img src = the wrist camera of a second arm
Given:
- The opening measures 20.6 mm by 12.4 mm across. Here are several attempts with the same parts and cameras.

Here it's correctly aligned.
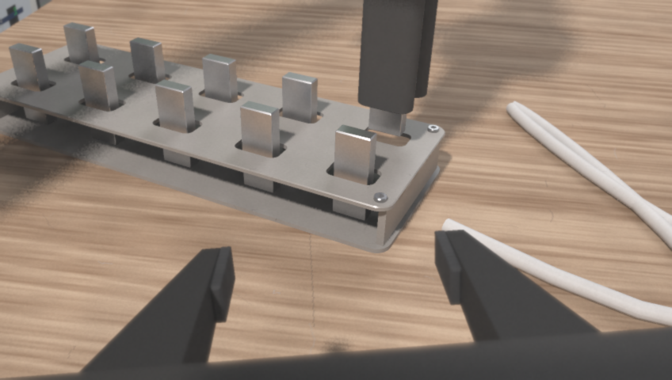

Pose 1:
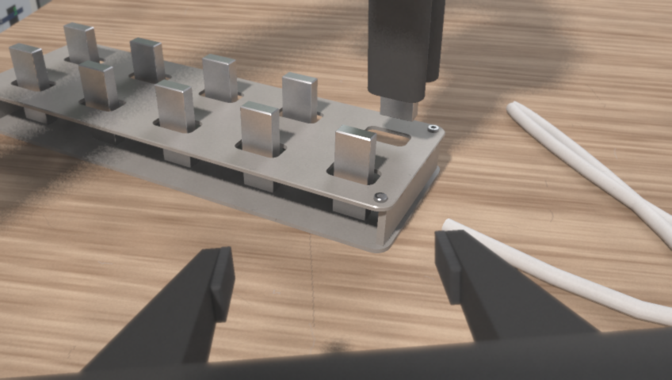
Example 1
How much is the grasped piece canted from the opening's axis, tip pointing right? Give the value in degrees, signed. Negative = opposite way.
2

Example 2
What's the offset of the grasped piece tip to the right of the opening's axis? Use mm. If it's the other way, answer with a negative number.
4

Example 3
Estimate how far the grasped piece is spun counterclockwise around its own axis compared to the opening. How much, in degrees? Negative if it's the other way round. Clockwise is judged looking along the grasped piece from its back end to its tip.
0

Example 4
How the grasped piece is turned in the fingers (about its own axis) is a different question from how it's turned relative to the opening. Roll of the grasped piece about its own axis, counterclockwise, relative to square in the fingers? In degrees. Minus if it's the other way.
0

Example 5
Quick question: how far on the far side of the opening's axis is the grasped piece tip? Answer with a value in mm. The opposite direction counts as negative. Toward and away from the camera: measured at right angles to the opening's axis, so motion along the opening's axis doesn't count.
-1

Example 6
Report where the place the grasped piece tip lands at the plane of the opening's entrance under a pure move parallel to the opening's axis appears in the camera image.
(396, 137)

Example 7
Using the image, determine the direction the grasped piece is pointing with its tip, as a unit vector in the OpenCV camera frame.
[0.02, 0.77, 0.64]

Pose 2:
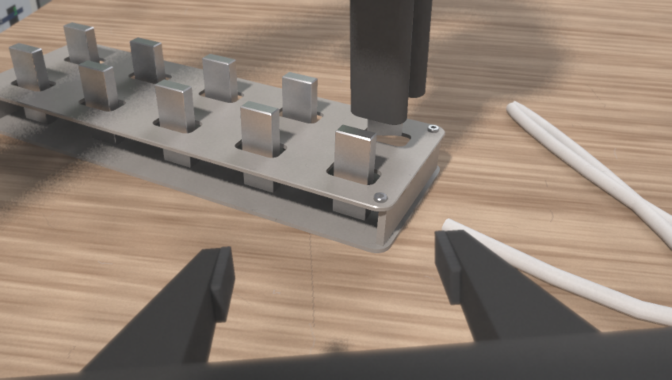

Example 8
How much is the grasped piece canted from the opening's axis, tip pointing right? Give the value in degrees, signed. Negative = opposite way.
2

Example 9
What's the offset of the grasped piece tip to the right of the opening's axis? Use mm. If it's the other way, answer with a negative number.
-1

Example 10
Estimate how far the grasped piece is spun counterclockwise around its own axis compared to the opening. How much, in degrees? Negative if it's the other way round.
21

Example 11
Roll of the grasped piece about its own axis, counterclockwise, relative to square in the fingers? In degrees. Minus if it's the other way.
21

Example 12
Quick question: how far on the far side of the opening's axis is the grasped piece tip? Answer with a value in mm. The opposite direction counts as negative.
-2

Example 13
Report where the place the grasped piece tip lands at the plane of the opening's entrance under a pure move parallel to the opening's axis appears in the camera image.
(383, 138)

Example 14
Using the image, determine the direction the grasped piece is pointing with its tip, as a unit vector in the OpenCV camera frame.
[0.02, 0.77, 0.64]

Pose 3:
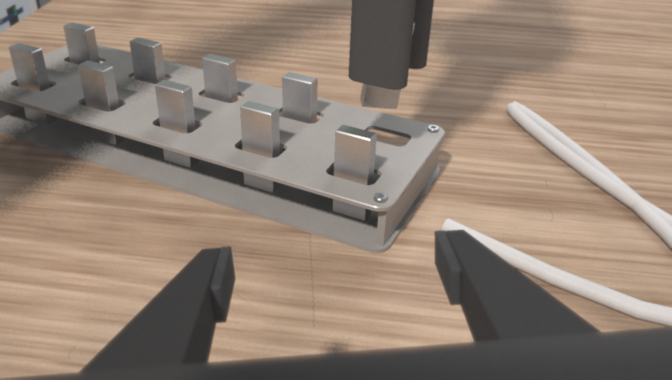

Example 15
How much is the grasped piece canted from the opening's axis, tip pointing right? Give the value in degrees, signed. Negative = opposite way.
-6

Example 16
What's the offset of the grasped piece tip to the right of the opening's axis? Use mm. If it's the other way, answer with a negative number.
-4

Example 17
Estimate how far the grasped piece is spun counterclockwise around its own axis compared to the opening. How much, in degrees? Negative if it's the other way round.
31

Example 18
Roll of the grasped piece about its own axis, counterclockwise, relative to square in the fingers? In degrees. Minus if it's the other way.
31

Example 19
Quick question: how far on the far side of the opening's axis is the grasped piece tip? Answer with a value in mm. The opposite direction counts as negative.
-5

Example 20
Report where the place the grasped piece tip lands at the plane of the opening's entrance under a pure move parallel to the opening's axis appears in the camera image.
(375, 140)

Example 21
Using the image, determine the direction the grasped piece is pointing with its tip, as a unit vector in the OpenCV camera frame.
[-0.13, 0.80, 0.58]
